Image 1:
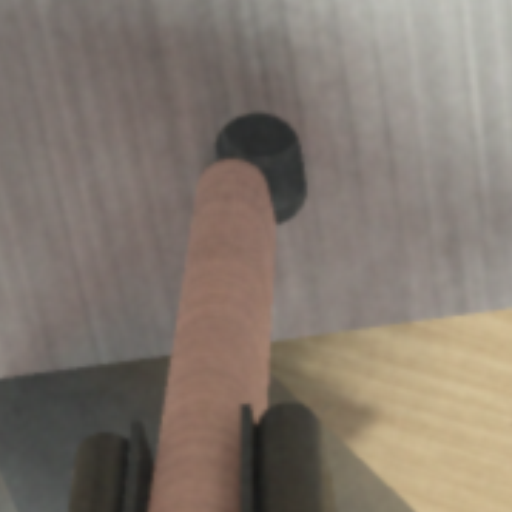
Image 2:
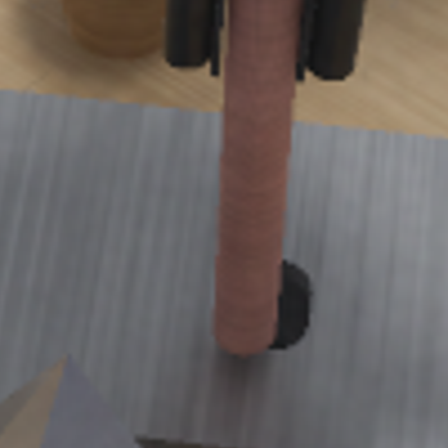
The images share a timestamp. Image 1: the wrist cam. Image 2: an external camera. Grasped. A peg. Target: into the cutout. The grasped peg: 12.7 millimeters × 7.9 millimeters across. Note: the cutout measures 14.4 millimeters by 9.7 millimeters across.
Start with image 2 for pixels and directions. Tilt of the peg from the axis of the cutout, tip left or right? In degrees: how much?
right, 2°
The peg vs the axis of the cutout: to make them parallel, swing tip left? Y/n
yes
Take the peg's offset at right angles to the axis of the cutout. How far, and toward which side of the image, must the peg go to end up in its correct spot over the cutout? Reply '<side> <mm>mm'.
right 3mm
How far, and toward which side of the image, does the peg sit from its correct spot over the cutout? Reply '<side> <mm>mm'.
left 3mm
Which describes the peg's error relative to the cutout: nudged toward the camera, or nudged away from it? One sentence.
It's nudged toward the camera.
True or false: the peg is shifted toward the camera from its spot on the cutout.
True
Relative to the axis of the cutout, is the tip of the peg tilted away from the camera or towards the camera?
towards
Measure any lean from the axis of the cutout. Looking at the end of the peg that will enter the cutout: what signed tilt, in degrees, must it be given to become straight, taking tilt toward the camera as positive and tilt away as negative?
-2°
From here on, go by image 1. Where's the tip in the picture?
[236, 209]
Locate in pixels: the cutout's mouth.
[260, 170]
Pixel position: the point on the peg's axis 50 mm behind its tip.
[210, 474]
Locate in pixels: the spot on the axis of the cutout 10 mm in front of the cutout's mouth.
[261, 213]
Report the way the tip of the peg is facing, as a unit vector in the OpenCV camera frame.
[0.07, -0.45, 0.89]
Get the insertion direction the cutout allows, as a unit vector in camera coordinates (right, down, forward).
[0.02, -0.47, 0.88]
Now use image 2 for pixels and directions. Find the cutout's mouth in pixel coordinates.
[273, 304]
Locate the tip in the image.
[245, 316]
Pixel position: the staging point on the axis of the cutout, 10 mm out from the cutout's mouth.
[279, 257]
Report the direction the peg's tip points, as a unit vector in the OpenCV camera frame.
[0.06, 0.53, 0.85]
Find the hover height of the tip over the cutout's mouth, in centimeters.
0.2 cm
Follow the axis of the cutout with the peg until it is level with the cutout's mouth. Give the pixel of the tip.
[244, 323]
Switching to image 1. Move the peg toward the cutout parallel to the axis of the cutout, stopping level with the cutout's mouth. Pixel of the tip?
[236, 202]
